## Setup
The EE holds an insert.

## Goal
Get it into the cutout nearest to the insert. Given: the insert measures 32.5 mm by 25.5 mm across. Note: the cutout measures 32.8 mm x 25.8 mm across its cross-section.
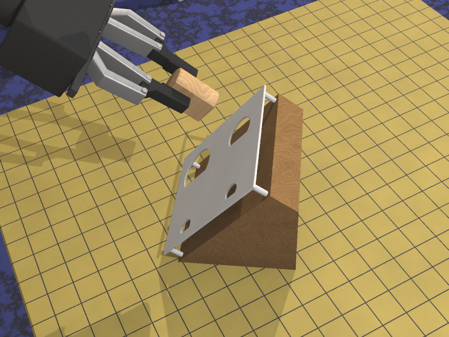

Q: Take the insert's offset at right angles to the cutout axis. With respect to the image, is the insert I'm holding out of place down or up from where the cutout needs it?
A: up
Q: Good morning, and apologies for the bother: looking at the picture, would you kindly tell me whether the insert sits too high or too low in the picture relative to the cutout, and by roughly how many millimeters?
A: Too high, by 5 mm
